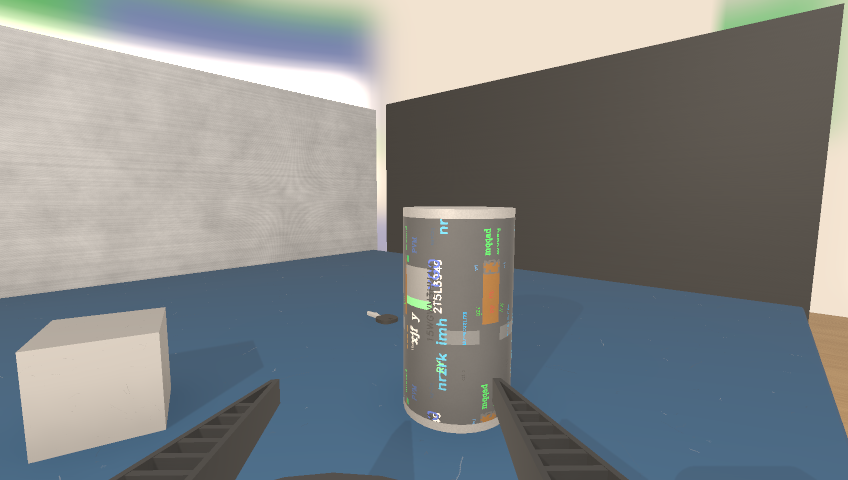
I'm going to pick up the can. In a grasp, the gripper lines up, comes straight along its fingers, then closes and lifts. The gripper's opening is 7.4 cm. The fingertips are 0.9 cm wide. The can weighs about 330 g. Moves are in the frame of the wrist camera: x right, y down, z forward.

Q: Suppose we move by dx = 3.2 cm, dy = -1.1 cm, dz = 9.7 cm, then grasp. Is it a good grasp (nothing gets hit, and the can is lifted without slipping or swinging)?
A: Yes

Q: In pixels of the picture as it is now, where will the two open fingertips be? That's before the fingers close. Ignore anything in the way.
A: [394, 310] and [517, 309]

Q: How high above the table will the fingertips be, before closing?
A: 6.1 cm

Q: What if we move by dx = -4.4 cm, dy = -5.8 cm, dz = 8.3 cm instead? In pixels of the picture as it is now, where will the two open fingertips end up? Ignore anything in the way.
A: [255, 230] and [388, 230]

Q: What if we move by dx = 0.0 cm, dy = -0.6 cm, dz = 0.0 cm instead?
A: [279, 373] and [492, 371]

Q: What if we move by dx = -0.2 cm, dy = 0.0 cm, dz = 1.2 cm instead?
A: [285, 379] and [480, 377]

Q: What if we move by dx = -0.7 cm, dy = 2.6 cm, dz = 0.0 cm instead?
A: [260, 467] and [473, 464]
